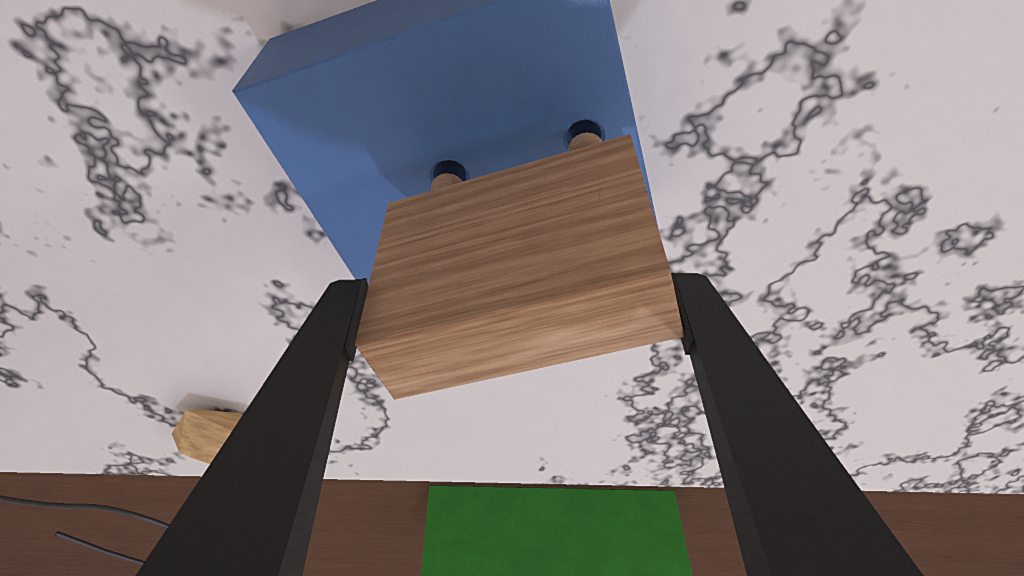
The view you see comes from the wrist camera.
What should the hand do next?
It's lined up and straight, so push it straight in.

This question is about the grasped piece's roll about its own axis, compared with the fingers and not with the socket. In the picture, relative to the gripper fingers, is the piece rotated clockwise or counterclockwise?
It's rotated counterclockwise.

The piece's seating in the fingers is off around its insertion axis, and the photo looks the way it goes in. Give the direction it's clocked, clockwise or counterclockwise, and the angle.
counterclockwise, 17°

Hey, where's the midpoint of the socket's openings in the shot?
(515, 157)

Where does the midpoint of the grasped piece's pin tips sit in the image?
(515, 167)

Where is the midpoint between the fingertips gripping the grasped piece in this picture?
(517, 282)

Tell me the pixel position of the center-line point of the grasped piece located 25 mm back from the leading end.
(516, 227)

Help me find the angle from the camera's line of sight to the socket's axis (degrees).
30

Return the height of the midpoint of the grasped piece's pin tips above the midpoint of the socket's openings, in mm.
5

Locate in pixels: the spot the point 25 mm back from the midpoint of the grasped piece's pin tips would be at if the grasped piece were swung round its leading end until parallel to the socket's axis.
(516, 227)

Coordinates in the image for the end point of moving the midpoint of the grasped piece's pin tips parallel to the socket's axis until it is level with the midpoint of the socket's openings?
(515, 157)
